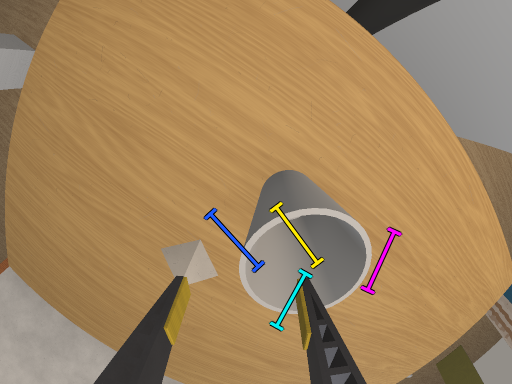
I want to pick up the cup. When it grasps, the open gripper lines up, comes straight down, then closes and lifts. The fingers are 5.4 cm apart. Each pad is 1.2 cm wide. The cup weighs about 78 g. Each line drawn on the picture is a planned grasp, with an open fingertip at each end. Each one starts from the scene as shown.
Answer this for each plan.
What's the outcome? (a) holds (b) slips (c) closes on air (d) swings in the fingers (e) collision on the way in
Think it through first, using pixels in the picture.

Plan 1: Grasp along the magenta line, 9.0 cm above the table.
Open fingertips: (367, 290) and (394, 231)
Way in: clear.
Between the pads: nothing. They close 1.9 cm to the side of it.
Answer: c

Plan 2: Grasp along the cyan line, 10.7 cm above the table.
Open fingertips: (276, 326) and (305, 273)
Way in: clear.
The fingers overlap it by 0.6 cm from their tips.
Width at the pads: 0.4 cm
Once gripped, the pads press on it head-on.
Weight: about 78 g
Center of mass: (295, 222), 3.7 cm horizontally from the middle of where it's gripped
The pads can hold that.
Answer: a
